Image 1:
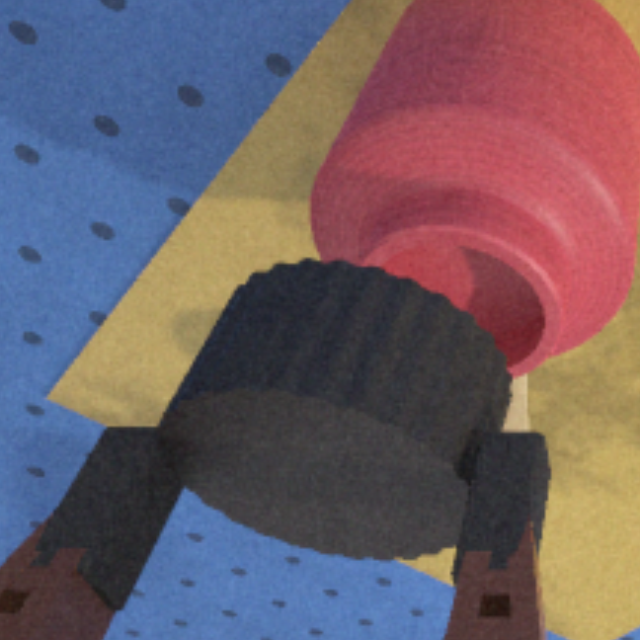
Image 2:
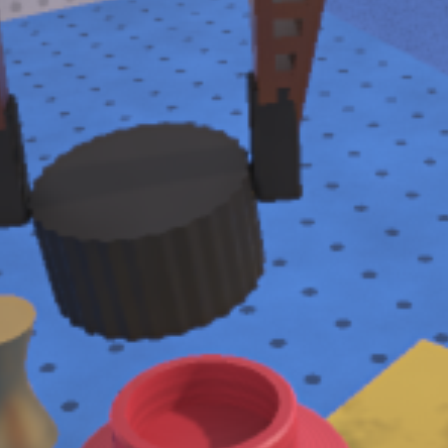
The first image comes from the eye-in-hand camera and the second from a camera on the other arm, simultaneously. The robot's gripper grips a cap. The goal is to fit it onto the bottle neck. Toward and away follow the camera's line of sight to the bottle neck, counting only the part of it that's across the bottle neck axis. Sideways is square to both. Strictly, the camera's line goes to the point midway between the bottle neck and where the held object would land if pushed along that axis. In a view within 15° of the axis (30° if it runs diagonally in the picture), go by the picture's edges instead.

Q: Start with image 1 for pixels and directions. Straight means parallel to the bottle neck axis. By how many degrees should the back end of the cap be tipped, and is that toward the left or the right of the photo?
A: 3°, toward the right.
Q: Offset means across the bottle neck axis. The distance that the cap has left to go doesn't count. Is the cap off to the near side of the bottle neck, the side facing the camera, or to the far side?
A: near
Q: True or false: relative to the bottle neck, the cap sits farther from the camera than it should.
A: False
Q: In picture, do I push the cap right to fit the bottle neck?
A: Yes
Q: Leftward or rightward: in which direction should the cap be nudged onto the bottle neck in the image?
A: Rightward
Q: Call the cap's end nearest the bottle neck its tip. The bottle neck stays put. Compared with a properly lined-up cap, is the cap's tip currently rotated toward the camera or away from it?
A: The tip is rotated 7° toward the camera.
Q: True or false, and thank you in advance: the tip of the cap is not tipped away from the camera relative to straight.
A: True
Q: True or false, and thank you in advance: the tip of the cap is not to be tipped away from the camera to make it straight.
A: False
